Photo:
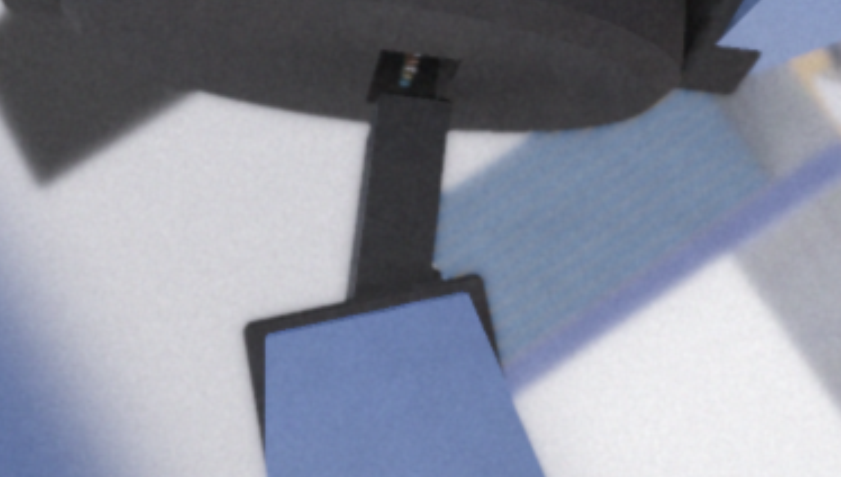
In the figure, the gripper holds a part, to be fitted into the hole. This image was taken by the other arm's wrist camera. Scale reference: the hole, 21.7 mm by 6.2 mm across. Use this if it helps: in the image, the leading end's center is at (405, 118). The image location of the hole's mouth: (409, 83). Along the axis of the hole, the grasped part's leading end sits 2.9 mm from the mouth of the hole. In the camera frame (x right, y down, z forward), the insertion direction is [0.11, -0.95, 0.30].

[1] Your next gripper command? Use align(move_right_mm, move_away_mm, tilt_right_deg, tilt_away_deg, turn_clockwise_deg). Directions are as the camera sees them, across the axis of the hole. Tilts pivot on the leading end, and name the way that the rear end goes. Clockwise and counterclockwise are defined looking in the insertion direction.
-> align(0.0, 0.0, 0, 0, 0)

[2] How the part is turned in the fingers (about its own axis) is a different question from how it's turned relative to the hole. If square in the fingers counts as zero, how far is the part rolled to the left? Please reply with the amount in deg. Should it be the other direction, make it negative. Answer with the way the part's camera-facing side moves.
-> 0.0
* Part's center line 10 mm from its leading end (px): (390, 241)
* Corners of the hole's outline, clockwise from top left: (381, 49), (462, 60), (433, 111), (364, 102)
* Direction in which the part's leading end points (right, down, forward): [0.11, -0.95, 0.30]
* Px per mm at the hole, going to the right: 12.1
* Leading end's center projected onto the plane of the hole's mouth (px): (409, 83)
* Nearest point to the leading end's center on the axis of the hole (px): (405, 118)
